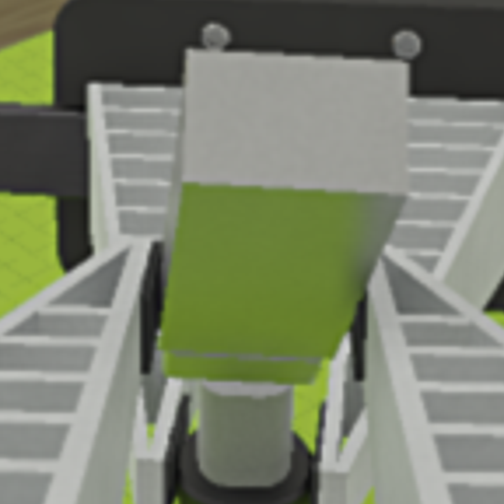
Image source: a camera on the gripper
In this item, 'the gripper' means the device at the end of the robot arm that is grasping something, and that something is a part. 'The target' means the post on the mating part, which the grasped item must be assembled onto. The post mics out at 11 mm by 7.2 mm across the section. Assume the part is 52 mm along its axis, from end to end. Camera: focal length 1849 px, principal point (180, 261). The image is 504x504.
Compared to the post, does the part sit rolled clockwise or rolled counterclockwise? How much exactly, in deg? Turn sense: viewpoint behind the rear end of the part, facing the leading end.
1° counterclockwise
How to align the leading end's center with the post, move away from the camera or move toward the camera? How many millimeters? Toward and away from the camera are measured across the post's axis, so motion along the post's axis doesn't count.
4 mm away
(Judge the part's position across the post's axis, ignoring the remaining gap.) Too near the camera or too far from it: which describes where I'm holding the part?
Too near the camera.
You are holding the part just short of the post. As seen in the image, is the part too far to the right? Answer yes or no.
No
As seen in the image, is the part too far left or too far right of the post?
Too far left
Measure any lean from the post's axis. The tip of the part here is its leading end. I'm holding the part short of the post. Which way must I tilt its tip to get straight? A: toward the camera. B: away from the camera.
A
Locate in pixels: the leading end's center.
(240, 327)
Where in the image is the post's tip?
(246, 370)
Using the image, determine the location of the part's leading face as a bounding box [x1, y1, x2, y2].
[162, 269, 316, 387]
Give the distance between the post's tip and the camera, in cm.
20.7 cm
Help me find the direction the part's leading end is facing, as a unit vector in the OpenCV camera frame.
[-0.06, 0.35, 0.93]
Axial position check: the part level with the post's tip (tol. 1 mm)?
no
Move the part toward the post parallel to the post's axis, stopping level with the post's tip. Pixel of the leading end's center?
(239, 399)
